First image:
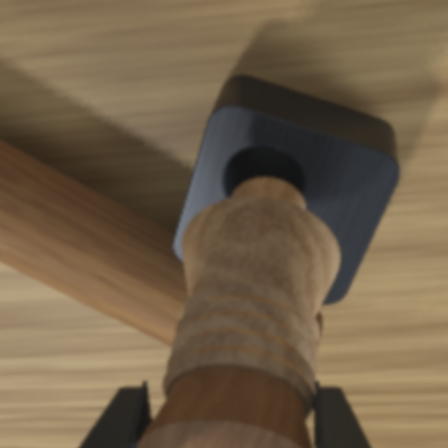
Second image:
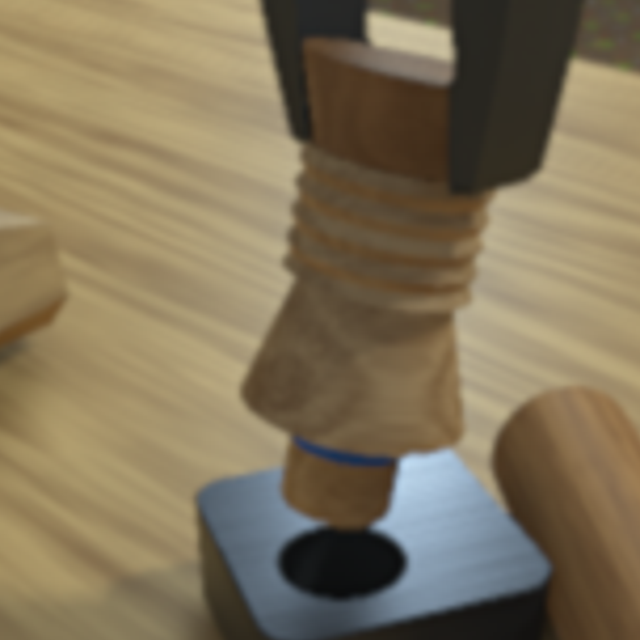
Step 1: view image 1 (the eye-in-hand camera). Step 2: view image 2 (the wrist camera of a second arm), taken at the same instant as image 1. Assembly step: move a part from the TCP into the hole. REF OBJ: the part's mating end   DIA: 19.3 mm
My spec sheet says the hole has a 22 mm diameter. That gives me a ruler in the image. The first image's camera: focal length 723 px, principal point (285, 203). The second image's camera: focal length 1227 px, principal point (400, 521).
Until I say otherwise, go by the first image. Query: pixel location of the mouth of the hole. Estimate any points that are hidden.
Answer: (263, 182)

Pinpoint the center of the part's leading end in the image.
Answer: (268, 204)

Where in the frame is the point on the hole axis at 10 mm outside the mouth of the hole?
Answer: (259, 201)

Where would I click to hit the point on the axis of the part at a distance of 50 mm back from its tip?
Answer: (242, 370)

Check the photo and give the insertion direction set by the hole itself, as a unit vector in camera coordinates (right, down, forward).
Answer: [0.08, -0.51, 0.86]

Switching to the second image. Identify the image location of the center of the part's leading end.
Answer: (335, 501)

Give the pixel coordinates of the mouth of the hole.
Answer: (342, 560)

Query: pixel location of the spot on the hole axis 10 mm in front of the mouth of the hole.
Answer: (342, 512)

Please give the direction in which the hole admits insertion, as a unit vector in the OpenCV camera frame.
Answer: [-0.02, 0.83, 0.56]

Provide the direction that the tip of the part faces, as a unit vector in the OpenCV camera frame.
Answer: [-0.19, 0.88, 0.44]

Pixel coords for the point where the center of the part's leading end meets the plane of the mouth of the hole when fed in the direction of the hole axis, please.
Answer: (335, 553)

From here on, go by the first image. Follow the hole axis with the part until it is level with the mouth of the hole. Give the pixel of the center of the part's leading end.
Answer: (272, 184)

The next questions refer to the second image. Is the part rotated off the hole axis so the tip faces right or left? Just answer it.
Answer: Left

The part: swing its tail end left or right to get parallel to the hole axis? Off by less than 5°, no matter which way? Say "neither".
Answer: Left

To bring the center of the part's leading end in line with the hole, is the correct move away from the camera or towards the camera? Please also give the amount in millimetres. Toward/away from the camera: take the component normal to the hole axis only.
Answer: Towards, 2.0 mm

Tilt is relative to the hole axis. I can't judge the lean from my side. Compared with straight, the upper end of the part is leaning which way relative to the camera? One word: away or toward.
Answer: away

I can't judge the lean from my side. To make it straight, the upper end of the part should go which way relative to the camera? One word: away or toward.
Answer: toward
